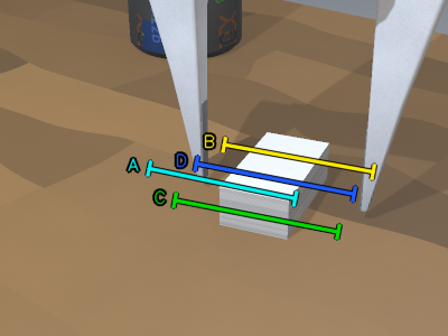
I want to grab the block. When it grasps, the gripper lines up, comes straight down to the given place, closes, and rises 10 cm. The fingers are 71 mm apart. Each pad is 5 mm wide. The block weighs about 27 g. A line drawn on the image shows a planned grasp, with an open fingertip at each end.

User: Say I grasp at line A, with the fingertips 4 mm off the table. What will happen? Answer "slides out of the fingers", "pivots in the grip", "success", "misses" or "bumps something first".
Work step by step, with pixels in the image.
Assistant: Open fingertips: (149, 168) and (295, 198)
Way in: a finger hits the block at (299, 168).
Answer: bumps something first
